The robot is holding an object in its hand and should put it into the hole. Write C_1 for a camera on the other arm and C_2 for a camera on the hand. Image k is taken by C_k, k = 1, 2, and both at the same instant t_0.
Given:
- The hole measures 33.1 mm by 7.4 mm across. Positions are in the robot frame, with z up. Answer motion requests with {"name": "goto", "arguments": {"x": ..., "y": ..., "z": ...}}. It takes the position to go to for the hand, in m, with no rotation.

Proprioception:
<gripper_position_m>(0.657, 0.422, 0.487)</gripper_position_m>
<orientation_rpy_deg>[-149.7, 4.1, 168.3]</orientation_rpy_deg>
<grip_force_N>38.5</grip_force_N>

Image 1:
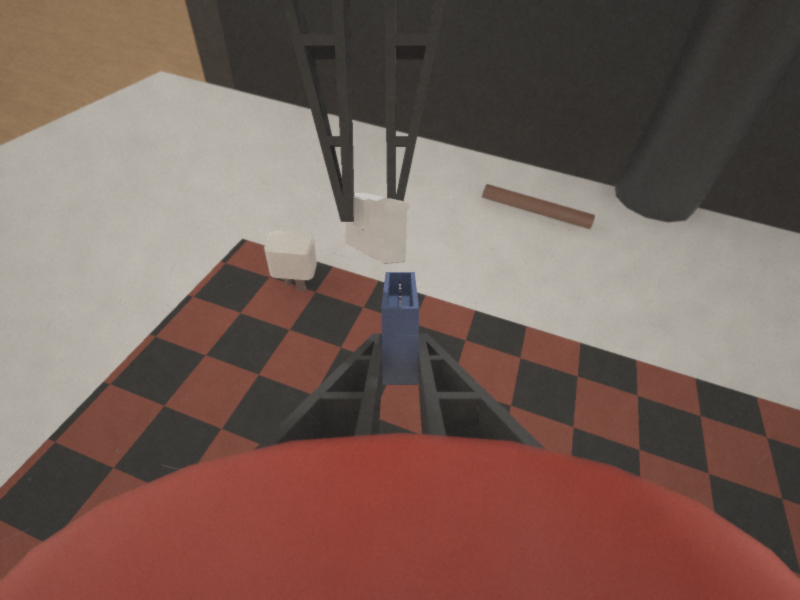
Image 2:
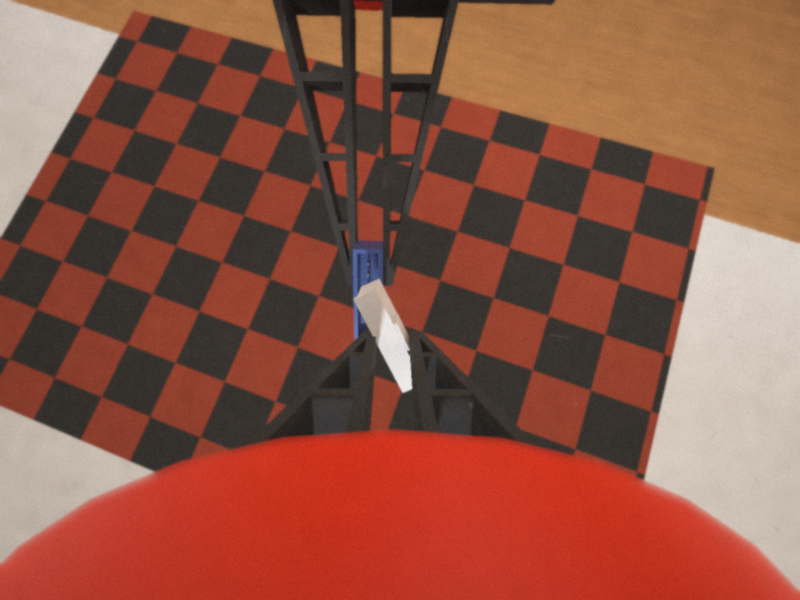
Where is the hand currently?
(0.657, 0.422, 0.487)
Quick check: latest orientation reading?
[-149.7, 4.1, 168.3]
